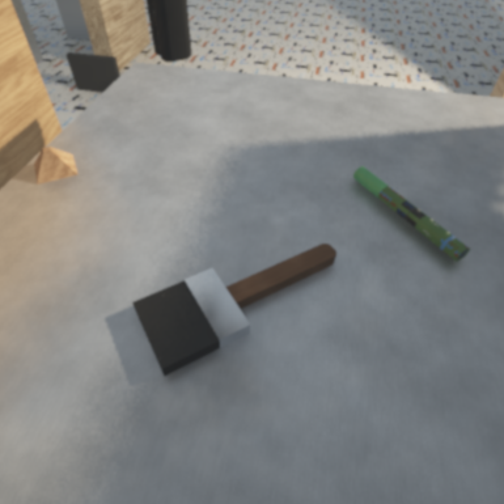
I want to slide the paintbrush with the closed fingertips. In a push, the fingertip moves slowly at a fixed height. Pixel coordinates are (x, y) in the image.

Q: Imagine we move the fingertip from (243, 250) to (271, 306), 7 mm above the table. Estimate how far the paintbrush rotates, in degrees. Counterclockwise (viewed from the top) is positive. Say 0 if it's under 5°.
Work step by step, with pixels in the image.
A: In the image, it goes mostly down.
The center of mass is at (224, 301).
The push's line passes right of the center of mass.
Pushing down, right of the center of mass, turns it clockwise.
Answer: -31
